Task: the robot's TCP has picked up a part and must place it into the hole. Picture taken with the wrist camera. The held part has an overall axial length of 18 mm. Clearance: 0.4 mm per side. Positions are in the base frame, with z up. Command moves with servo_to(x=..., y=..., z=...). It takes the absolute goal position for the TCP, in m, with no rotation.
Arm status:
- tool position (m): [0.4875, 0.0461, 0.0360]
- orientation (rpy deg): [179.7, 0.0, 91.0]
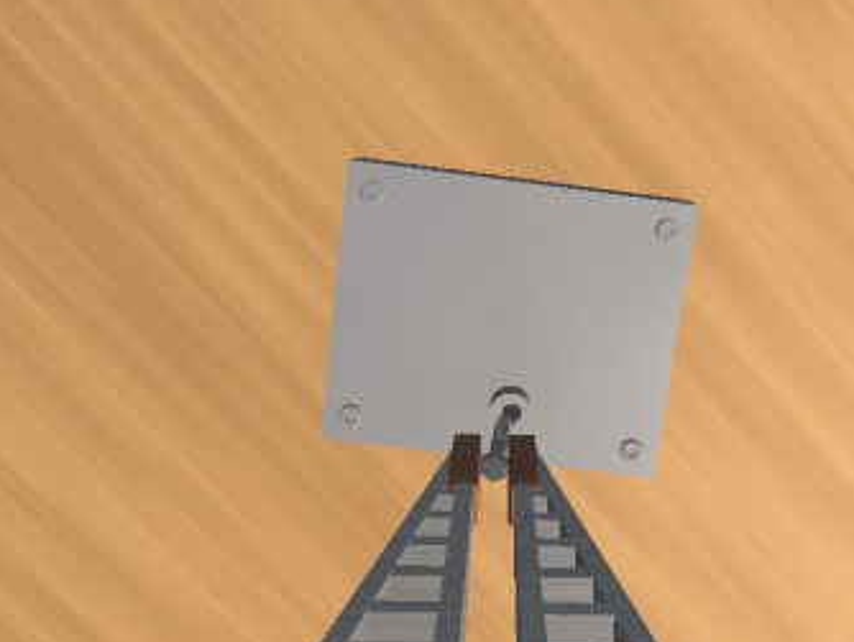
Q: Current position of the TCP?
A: [0.4875, 0.0461, 0.0360]
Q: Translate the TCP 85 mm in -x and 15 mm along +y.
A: servo_to(x=0.4025, y=0.0611, z=0.0360)
